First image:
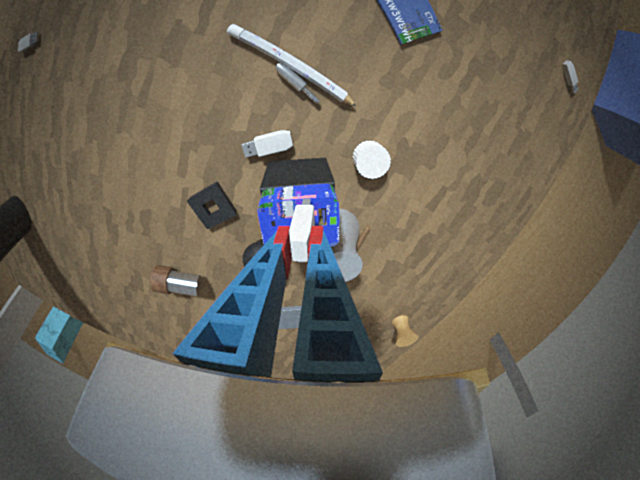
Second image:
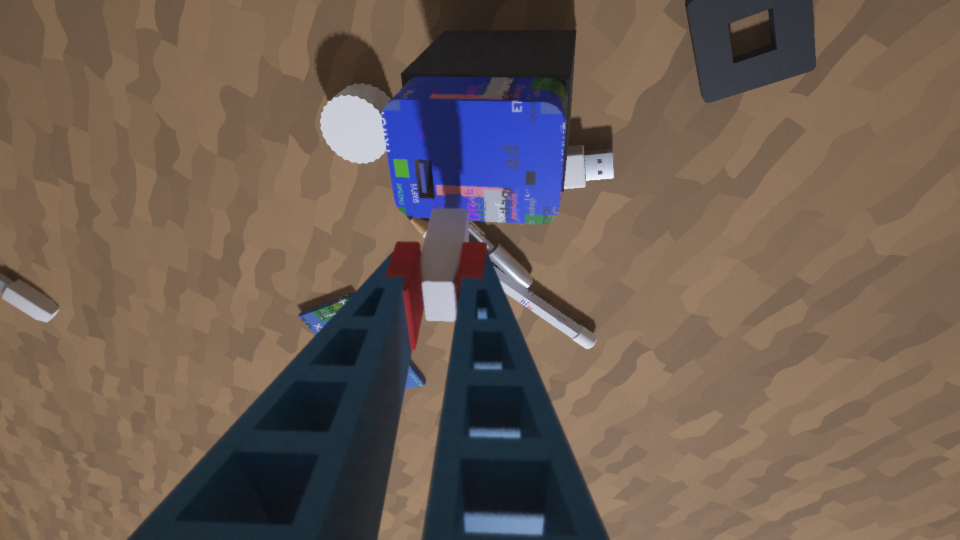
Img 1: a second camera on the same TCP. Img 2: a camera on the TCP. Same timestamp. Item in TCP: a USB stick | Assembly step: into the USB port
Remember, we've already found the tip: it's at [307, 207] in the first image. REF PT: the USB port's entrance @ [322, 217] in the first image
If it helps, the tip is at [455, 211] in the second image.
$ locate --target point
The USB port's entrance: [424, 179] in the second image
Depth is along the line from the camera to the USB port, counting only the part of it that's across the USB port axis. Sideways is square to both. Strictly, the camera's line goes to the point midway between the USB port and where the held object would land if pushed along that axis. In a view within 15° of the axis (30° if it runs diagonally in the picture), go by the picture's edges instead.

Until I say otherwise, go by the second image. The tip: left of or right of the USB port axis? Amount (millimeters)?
12.1 mm right

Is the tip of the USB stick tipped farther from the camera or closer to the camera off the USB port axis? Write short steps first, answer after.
Tip at [455, 211]
30 mm back along its center line: [444, 271]
If it were straight, that would be at [429, 271]
The difference has a component of 6.4 px closer to the camera
At about 3.07 px/mm, that's 6.4 / 3.07 = 2.1 mm
Its rear end leans asin(2.1 / 30) = 4° that way, so its tip points farther from the camera
=> Farther

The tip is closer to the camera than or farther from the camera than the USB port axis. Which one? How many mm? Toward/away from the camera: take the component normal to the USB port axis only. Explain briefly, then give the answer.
The second image: tip at [455, 211], USB port at [424, 179]
The first image: tip at [307, 207], USB port at [322, 217]
Let g be the gap along the axis, d the offset away from the second image's camera, and s the offset to the right in the second image
s ≈ 12.1 mm
In the second image it looks 3.6 mm out along the axis: 0.52 g + 0.85 d - 0.06 s = 3.6
In the first image it looks -7.4 mm out along the axis: 0.51 g - 0.71 d - 0.49 s = -7.4
Solving: g = 2.3 mm, d = 3.7 mm
=> 3.7 mm farther
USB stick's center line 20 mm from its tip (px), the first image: [304, 225]
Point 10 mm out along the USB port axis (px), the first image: [324, 225]
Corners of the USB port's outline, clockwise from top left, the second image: [414, 159], [431, 160], [435, 198], [419, 198]
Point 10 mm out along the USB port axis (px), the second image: [415, 195]
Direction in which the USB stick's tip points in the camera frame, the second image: [0.05, -0.59, 0.81]
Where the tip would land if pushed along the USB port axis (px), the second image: [456, 207]
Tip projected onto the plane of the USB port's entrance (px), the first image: [307, 205]

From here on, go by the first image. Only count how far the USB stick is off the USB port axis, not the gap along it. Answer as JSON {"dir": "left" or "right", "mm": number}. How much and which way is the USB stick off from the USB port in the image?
{"dir": "left", "mm": 8.3}
